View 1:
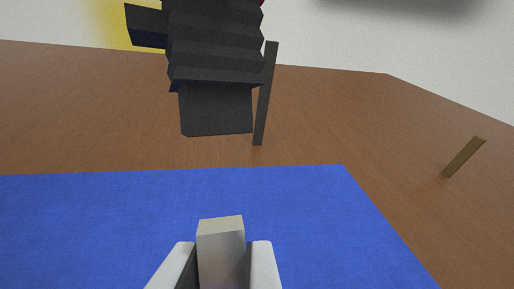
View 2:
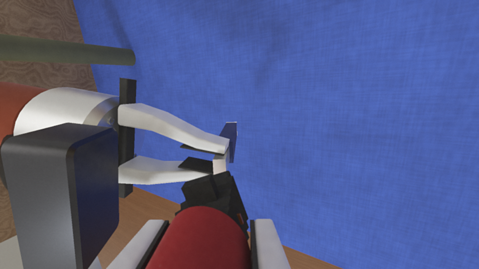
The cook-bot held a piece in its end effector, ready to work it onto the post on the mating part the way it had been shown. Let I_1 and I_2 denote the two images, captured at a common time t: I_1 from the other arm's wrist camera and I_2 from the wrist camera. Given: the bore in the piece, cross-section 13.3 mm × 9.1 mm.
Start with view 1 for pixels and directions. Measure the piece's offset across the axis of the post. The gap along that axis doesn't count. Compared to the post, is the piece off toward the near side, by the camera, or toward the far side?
Toward the far side, 4.5 mm.
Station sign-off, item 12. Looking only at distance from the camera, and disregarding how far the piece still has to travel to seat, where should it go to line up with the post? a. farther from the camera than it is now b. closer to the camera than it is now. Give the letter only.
b
